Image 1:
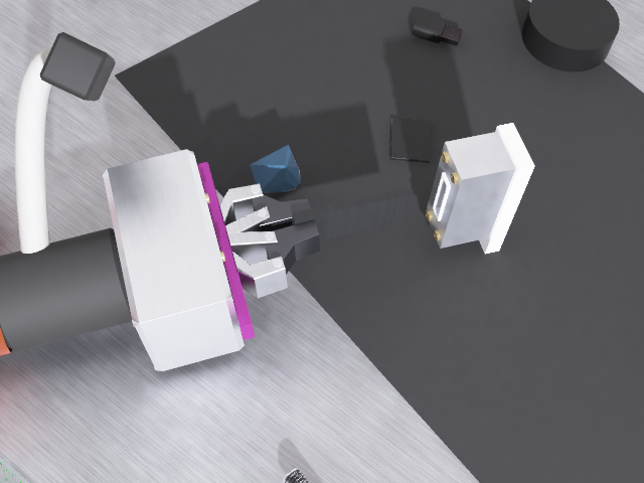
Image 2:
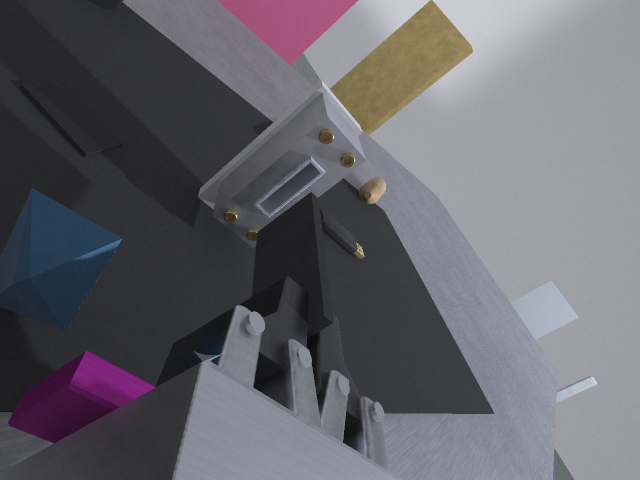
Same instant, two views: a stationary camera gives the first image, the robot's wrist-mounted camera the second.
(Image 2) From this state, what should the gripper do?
Move the grasped slat 1 mm to the right and 1 mm nearer to the camera. Then push it straight in.
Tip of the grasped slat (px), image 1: (406, 205)
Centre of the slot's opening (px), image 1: (439, 197)
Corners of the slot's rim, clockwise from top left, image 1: (442, 176), (446, 186), (437, 217), (433, 208)
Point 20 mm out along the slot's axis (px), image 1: (403, 205)
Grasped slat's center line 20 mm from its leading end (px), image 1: (370, 213)
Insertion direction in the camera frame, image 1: [0.96, -0.21, 0.19]
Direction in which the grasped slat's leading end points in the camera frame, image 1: [0.96, -0.21, 0.19]
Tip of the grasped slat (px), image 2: (287, 215)
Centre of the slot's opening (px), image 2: (288, 189)
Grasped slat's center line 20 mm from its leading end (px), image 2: (287, 247)
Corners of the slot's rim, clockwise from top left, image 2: (258, 205), (310, 162), (320, 173), (268, 214)
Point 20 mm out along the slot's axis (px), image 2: (289, 215)
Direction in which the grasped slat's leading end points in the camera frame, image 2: [-0.07, -0.59, 0.81]
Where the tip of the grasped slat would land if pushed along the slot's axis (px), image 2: (286, 191)
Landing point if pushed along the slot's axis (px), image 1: (439, 199)
